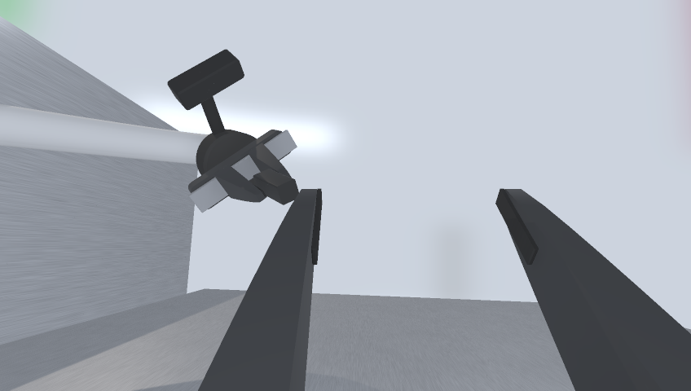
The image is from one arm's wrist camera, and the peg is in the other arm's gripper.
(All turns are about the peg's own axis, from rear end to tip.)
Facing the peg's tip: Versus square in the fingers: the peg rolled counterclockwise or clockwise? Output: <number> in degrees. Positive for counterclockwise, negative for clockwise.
-14
